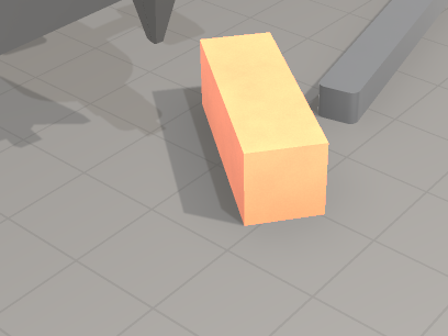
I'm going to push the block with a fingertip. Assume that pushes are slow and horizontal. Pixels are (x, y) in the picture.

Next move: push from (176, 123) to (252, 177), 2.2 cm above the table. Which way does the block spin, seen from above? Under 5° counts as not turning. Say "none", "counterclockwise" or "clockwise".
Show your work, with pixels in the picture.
In the picture, it goes mostly right.
The center of mass is at (258, 121).
The push's line passes below the center of mass.
Pushing right, below the center of mass, turns it counterclockwise.
Answer: counterclockwise
